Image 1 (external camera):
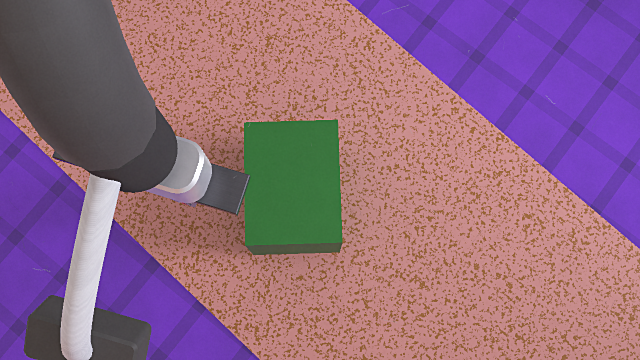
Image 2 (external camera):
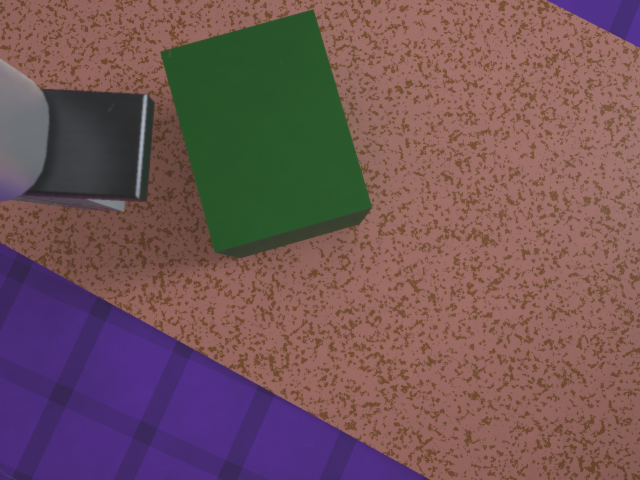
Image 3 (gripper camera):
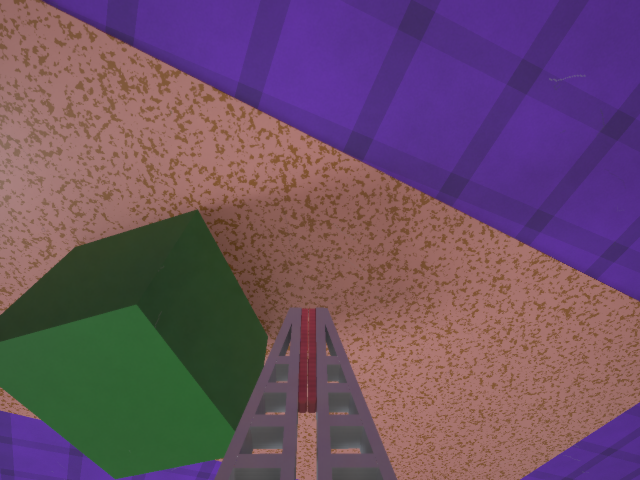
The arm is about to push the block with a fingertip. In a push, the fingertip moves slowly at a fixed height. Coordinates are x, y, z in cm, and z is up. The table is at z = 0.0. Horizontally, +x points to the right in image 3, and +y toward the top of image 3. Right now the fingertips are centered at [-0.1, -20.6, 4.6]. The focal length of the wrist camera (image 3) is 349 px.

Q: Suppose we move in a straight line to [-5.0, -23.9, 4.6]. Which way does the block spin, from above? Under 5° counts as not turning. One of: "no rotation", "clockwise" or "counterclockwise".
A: clockwise

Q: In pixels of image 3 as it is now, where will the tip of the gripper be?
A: [190, 375]

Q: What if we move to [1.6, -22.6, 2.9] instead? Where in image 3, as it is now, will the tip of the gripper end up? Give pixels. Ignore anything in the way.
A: [349, 318]

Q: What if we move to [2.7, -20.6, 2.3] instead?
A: [375, 273]

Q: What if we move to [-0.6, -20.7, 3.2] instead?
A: [297, 288]
